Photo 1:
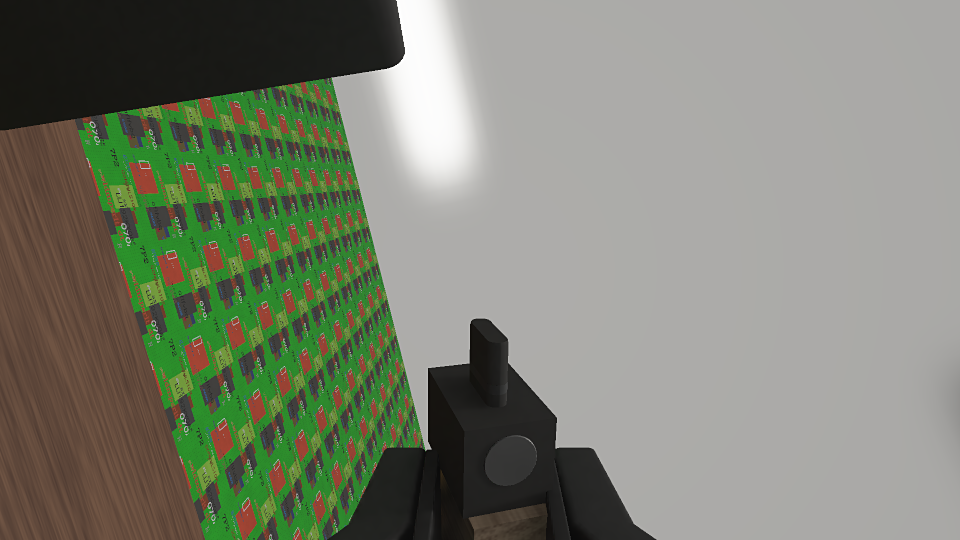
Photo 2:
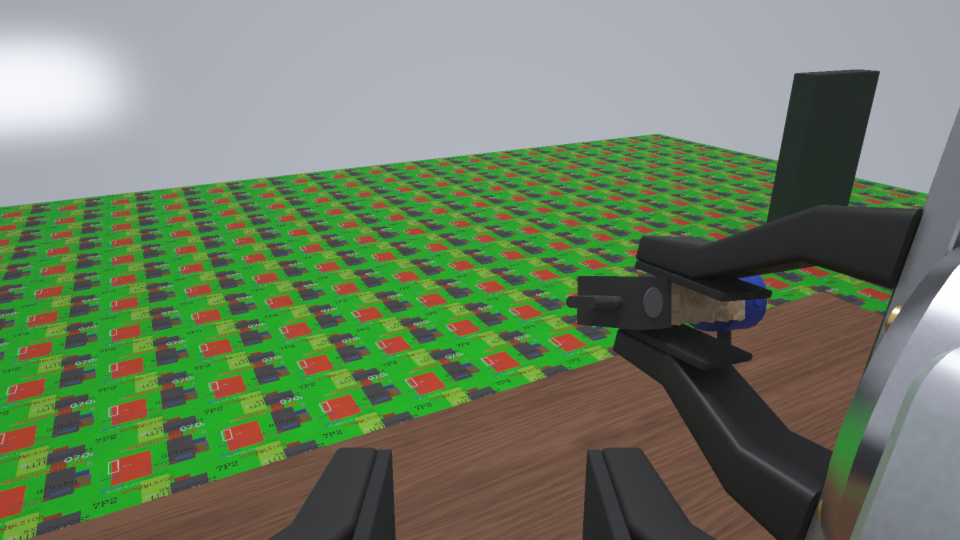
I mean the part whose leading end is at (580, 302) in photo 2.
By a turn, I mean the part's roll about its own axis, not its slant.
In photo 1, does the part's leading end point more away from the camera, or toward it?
toward
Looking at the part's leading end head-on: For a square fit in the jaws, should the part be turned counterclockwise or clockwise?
clockwise
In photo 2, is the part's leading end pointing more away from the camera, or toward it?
toward
